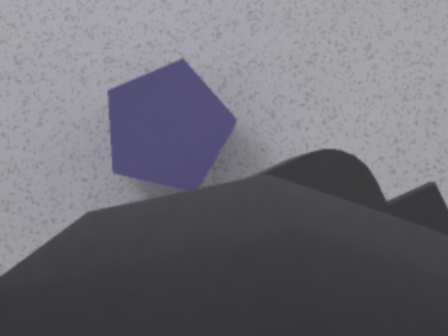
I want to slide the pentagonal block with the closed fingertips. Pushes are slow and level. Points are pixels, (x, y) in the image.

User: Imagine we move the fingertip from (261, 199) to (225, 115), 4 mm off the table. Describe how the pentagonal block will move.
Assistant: It slides, and turns counterclockwise by about 30° (seen from above).
